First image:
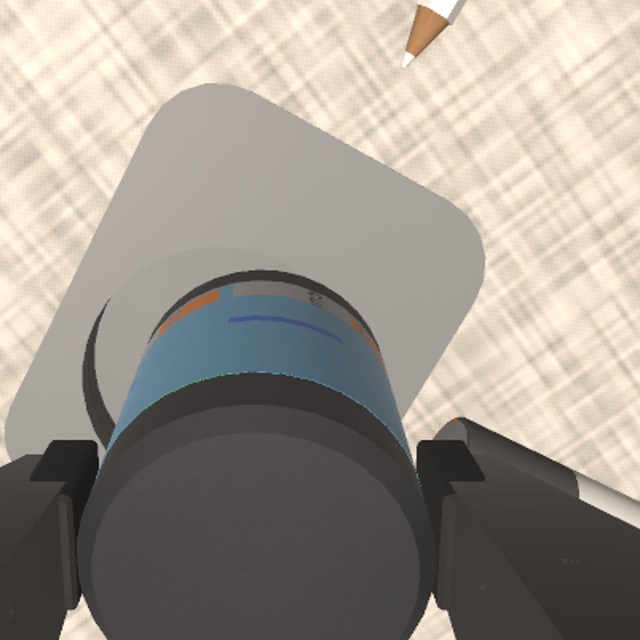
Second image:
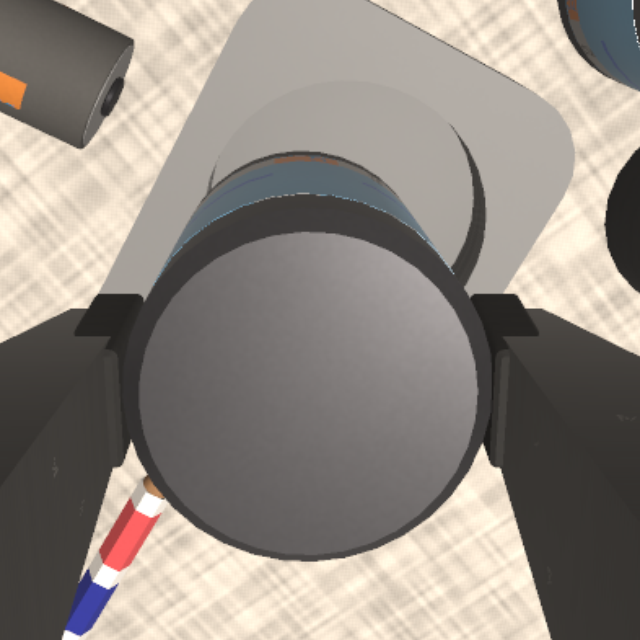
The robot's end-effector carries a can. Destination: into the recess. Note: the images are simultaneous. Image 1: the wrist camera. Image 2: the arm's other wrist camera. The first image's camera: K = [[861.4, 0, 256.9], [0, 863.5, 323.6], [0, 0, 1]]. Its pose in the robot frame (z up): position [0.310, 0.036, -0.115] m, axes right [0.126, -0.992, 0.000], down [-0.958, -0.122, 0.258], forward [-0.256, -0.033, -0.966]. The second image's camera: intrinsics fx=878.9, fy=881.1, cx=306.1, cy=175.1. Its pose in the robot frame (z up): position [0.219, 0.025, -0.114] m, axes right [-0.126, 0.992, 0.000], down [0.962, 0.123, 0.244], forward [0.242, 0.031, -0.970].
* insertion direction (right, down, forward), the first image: [0.00, -0.26, 0.97]
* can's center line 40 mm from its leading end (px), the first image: (257, 528)
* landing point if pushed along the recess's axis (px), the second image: (301, 245)
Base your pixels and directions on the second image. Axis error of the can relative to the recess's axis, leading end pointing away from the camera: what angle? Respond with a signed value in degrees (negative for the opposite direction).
5
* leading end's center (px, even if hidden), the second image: (301, 270)
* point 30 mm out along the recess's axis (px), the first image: (210, 454)
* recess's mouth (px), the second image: (345, 221)
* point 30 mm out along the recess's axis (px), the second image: (354, 287)
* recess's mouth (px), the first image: (219, 383)
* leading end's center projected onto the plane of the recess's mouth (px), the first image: (262, 359)
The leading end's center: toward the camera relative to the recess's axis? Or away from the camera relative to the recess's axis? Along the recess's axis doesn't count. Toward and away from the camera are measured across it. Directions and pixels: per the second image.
away
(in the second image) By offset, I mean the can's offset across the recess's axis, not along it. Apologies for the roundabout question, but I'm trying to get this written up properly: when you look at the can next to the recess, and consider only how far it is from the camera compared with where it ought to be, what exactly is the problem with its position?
It's too far from the camera
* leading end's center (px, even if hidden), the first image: (262, 382)
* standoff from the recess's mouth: 1.2 cm
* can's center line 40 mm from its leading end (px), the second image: (306, 364)
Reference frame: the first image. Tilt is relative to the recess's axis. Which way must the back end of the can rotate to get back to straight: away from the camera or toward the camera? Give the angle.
Toward the camera, 5°
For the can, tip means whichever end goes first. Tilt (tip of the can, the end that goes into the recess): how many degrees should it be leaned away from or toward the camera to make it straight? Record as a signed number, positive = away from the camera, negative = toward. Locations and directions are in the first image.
5°
